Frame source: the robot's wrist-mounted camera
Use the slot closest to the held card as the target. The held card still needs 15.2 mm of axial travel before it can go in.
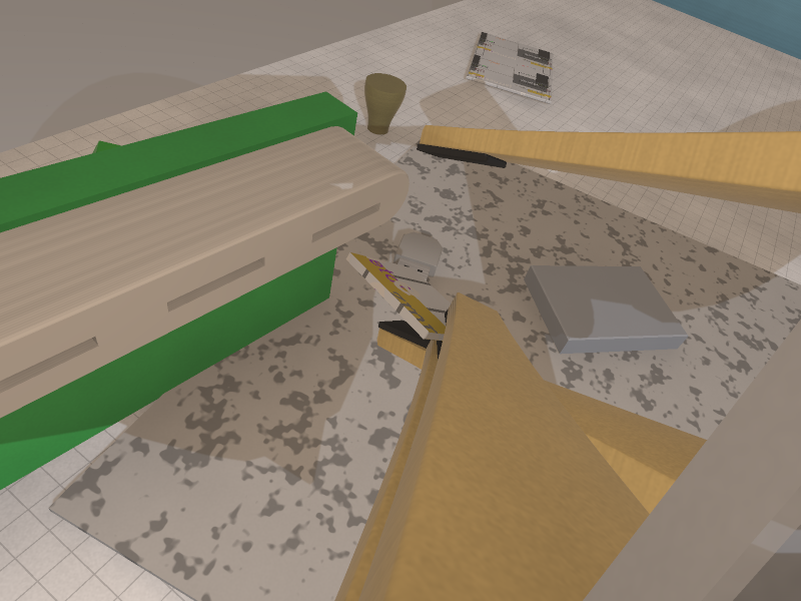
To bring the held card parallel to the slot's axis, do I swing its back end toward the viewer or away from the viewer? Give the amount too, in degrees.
away, 15°
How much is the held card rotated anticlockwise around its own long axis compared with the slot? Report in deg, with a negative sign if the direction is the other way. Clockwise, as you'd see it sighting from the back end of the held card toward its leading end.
-30
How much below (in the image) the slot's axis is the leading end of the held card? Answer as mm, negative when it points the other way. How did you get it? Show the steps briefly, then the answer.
Leading end at (380,263), slot at (347,221)
Gap along the axis ≈ 15.2 mm
Pushed straight in, it lands at (341,231)
Its miss has a component of 12.0 px toward the bottom of the picture
Scale that way ≈ 3.71 px/mm
Offset = 12.0 / 3.71 = 3.2 mm
Answer: 3.2
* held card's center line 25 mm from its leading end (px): (439,320)
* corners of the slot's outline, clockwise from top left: (312,234), (380,202), (378,210), (311,243)
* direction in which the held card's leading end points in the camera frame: [-0.58, -0.57, 0.58]
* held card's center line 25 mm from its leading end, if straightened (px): (453,321)
